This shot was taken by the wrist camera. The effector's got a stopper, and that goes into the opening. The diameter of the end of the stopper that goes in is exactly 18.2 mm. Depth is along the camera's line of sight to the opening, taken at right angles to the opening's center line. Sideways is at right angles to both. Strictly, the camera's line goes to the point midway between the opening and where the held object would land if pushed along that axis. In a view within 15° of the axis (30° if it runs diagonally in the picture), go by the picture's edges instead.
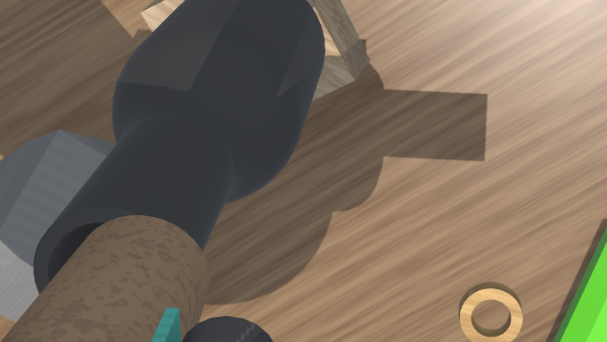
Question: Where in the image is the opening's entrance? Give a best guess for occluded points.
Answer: (108, 276)
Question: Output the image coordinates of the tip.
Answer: (143, 275)
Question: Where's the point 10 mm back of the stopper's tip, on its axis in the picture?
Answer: (118, 319)
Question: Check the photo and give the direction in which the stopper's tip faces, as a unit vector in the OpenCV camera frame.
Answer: [-0.02, -0.31, 0.95]
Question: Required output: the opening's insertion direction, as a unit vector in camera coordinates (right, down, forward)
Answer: [-0.02, -0.31, 0.95]
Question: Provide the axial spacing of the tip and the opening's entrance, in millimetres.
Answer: 27.8 mm
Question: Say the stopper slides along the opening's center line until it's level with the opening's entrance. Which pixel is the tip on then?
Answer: (193, 183)
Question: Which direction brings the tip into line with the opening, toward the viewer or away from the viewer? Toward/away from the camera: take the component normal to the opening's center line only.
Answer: Away
